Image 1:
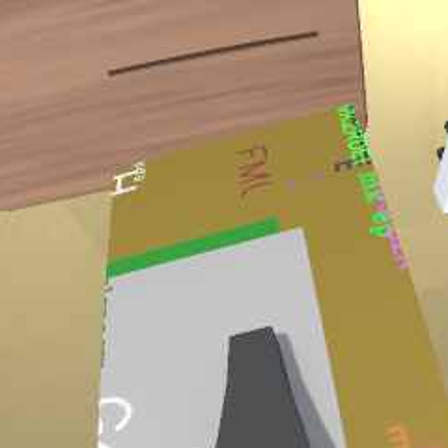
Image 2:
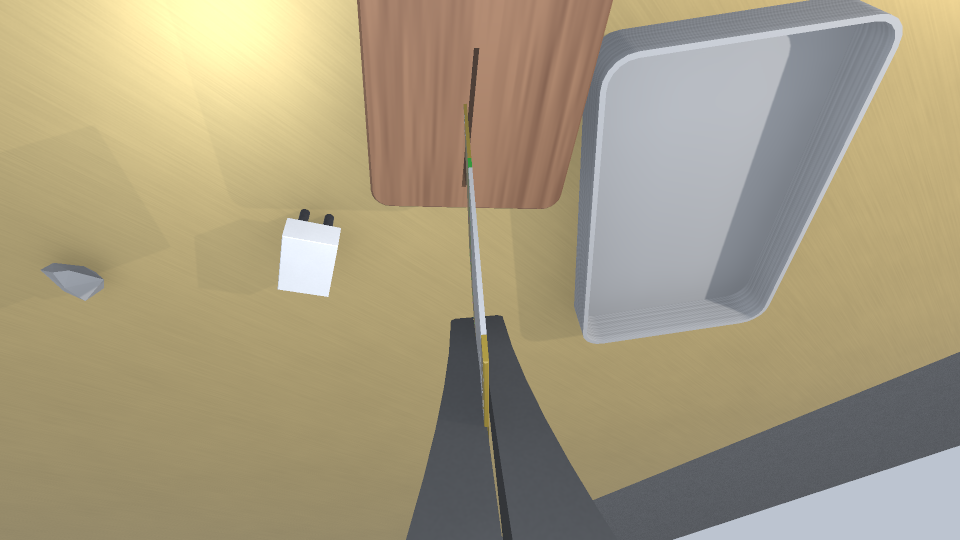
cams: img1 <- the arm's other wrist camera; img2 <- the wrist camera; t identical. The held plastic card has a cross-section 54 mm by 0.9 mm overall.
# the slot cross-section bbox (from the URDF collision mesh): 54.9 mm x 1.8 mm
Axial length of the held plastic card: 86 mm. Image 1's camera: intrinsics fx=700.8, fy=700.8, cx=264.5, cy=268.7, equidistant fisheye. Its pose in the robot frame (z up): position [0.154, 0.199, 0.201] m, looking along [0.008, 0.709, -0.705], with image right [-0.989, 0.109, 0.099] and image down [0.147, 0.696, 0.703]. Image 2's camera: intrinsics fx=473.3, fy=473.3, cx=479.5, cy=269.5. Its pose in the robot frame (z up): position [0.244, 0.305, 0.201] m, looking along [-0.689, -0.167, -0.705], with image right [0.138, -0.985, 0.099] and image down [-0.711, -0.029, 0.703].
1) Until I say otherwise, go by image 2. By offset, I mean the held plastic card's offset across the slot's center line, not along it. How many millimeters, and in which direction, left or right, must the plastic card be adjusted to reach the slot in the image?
3.6 mm, right
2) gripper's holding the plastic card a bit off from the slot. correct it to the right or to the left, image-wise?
to the right
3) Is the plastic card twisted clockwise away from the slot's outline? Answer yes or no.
No
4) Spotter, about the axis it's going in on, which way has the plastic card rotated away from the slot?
Counterclockwise
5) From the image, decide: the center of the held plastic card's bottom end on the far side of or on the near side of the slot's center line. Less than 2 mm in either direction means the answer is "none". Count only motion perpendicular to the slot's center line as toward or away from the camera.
none
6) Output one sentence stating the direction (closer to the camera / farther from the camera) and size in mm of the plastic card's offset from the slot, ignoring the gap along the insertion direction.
The plastic card is 1.3 mm farther from the camera.
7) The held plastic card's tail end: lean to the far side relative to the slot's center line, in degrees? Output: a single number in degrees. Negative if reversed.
-1
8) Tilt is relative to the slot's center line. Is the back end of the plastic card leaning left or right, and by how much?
Left, 2°
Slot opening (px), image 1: [212, 52]
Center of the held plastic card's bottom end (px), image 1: [230, 137]
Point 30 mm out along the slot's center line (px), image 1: [217, 114]
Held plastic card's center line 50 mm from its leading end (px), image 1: [251, 318]
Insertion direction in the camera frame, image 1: [-0.10, -0.70, 0.70]
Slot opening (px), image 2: [469, 125]
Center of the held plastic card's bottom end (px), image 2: [468, 184]
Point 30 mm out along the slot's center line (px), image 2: [477, 170]
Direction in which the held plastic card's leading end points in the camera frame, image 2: [-0.06, -0.70, 0.71]
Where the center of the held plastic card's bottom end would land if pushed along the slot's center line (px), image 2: [460, 129]
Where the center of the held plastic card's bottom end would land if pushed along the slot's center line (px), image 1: [222, 62]
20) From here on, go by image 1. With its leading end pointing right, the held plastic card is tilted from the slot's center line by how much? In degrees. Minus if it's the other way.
0
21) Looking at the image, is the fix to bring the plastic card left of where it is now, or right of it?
The fix is to bring it left.
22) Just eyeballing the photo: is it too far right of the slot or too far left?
It's too far right.
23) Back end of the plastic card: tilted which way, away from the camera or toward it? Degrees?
Away from the camera, 2°
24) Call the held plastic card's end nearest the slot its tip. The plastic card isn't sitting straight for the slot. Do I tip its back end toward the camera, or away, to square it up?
Toward
